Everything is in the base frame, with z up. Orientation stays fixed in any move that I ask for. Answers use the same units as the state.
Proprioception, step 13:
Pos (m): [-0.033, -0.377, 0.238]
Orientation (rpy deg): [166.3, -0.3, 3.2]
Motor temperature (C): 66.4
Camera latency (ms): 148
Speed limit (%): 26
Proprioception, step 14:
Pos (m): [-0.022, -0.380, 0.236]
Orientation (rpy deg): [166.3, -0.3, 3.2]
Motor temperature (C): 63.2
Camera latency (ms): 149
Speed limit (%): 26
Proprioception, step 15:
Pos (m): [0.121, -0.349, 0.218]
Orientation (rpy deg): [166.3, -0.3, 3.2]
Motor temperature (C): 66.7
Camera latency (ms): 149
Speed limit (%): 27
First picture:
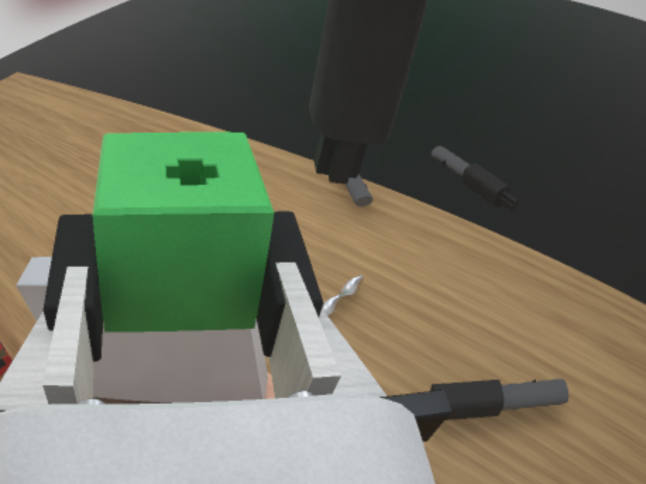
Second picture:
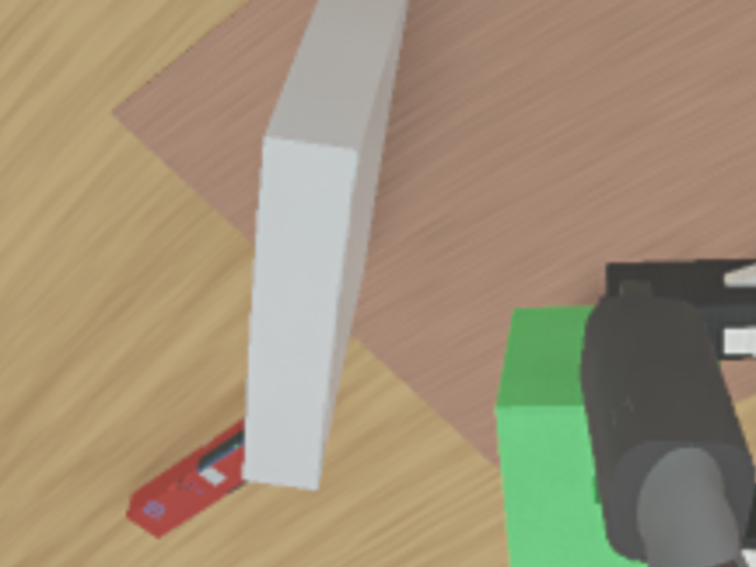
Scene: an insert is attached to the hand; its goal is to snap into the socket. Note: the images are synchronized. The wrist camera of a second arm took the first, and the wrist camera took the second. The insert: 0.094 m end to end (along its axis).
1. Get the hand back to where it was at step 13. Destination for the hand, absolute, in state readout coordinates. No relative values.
[-0.033, -0.377, 0.238]
